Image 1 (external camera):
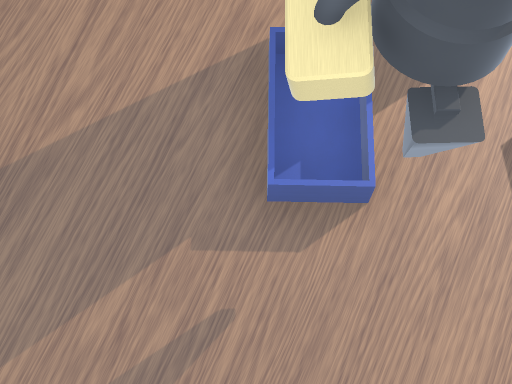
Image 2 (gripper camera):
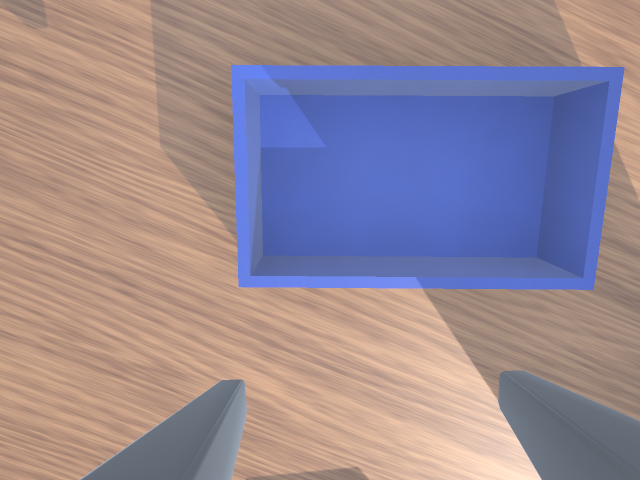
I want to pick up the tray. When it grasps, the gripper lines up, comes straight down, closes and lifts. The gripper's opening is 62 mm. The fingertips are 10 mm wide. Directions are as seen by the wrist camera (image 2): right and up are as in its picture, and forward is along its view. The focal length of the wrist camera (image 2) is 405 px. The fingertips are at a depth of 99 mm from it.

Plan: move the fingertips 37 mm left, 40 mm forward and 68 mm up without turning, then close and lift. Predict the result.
It's held firmly, and lifts cleanly.

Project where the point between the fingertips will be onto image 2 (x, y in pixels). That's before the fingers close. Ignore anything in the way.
(250, 150)

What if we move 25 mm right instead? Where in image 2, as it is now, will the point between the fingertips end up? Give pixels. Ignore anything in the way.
(473, 392)

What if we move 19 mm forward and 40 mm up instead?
(363, 230)

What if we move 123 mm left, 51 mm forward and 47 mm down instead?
(21, 467)
